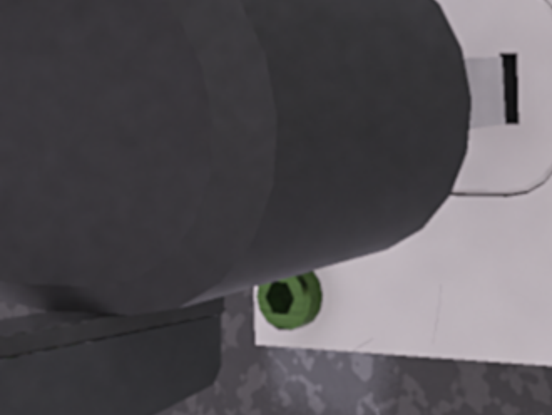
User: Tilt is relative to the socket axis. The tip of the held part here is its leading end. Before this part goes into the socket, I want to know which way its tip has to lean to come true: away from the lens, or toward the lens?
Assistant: Toward the lens
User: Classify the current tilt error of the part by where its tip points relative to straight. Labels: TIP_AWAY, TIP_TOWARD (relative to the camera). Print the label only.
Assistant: TIP_AWAY
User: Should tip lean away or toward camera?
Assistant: toward
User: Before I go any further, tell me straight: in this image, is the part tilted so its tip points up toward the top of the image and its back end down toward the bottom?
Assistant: Yes
